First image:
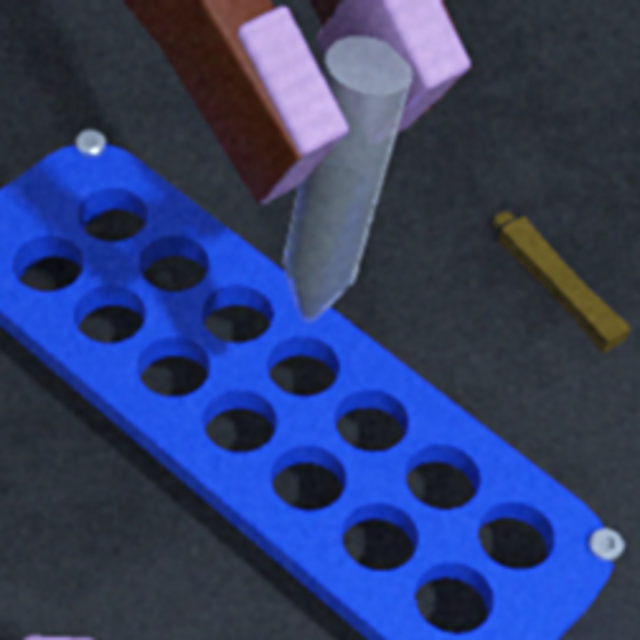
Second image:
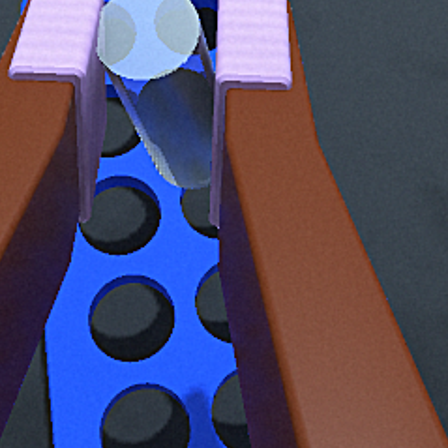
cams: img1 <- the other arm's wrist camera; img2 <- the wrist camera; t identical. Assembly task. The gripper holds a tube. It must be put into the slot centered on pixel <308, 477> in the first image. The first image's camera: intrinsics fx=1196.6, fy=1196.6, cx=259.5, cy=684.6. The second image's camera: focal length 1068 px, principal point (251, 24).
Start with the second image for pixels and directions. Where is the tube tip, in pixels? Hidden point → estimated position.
(204, 174)
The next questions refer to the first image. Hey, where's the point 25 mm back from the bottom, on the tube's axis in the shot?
(334, 204)
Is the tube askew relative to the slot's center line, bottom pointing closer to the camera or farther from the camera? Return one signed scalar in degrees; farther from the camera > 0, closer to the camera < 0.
-6.0
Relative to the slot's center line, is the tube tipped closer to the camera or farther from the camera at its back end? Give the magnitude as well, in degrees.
6.0° farther
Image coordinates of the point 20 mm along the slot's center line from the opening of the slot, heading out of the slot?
(315, 422)
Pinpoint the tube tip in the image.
(307, 315)
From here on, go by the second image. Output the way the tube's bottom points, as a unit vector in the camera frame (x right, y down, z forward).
[0.10, 0.46, 0.88]
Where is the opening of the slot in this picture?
(221, 199)
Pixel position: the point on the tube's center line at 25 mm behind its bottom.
(179, 113)
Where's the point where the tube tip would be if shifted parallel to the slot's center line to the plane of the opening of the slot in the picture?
(202, 245)
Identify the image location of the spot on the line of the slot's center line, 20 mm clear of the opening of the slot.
(224, 163)
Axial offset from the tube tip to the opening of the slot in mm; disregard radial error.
39.7 mm
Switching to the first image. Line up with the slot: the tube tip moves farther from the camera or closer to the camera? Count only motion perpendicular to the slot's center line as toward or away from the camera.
Closer
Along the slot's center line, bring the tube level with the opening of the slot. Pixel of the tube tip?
(295, 439)
